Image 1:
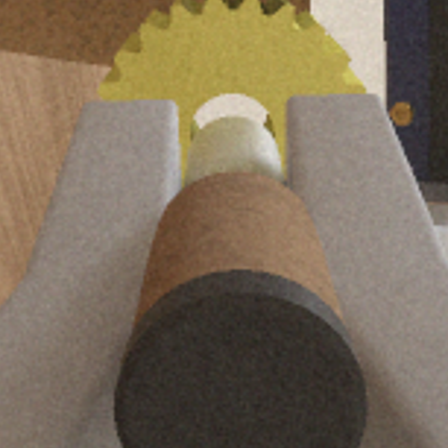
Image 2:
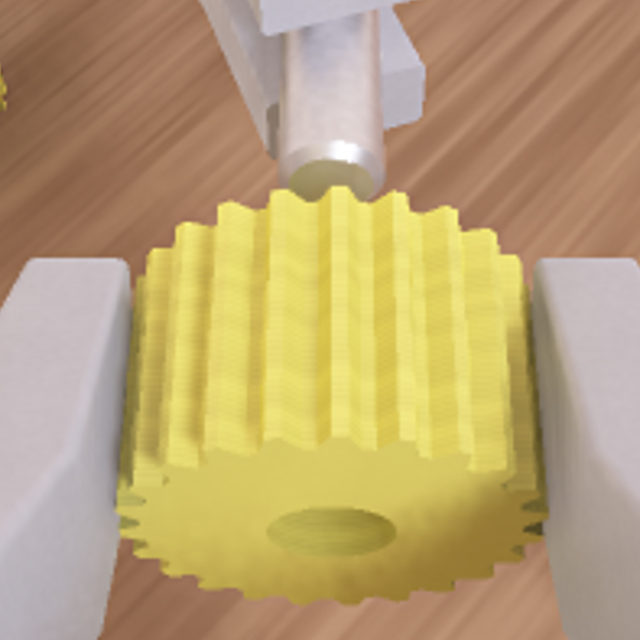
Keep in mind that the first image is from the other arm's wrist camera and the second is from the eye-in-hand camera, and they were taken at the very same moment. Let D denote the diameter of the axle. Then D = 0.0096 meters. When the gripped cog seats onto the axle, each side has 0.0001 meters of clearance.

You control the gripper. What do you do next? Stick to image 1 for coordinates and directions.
It's lined up and straight, so guide it straight on.
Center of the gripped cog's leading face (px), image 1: (232, 135)
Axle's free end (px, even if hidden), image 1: (233, 159)
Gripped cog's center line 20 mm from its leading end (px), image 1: (230, 108)
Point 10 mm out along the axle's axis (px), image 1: (232, 141)
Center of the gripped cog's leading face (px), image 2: (332, 307)
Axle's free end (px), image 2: (331, 185)
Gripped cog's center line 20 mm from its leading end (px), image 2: (331, 531)
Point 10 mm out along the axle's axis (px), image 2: (331, 279)
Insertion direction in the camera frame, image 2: [0.00, -0.81, 0.59]
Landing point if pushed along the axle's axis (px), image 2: (331, 185)
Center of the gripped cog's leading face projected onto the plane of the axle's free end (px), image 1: (232, 158)
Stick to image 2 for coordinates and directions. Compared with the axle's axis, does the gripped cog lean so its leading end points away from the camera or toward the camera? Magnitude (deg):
0 degrees
